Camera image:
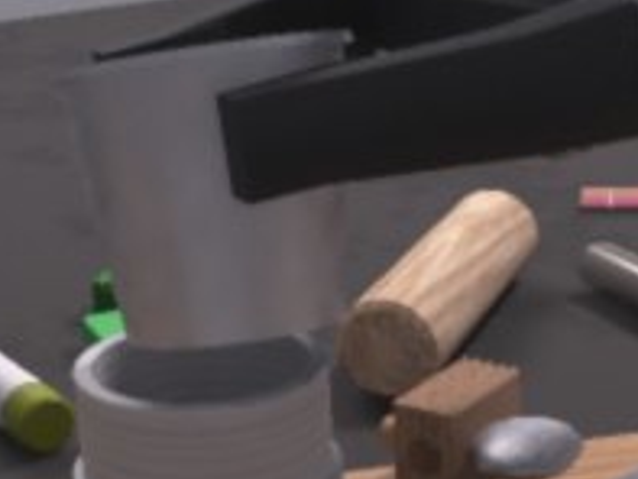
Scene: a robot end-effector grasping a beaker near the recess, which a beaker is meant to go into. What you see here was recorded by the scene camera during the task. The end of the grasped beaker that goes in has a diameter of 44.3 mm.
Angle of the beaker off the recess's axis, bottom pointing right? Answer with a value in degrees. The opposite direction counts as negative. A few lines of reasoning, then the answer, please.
Bottom at (235, 328)
50 mm back along its center line: (202, 85)
If it were straight, that would be at (219, 88)
The difference has a component of 16.0 px left
At about 5.05 px/mm, that's 16.0 / 5.05 = 3.2 mm
Its top leans asin(3.2 / 50) = 4° that way, so its bottom points right
So: 4

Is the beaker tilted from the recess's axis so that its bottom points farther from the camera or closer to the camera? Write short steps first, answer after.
If it were straight, the beaker would be seen about 70° from end-on
It's seen about 82° from end-on
Its top leans 82 - 70 = 12° farther from the camera, so its bottom points closer to the camera
So: Closer

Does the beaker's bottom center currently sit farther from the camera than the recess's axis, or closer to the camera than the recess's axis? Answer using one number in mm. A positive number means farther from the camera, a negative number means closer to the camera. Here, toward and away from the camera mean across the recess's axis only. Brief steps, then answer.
Bottom at (235, 328), recess at (199, 360)
Gap along the axis ≈ 9.2 mm
Pushed straight in, it lands at (238, 370)
Its miss has a component of 11.8 px closer to the camera
Scale that way ≈ 1.77 px/mm
Offset = 11.8 / 1.77 = 6.7 mm
So: -6.7

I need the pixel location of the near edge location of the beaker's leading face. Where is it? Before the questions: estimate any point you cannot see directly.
(236, 343)

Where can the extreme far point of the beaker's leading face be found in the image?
(234, 314)

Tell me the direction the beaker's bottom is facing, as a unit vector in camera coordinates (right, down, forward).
[0.14, 0.99, 0.04]
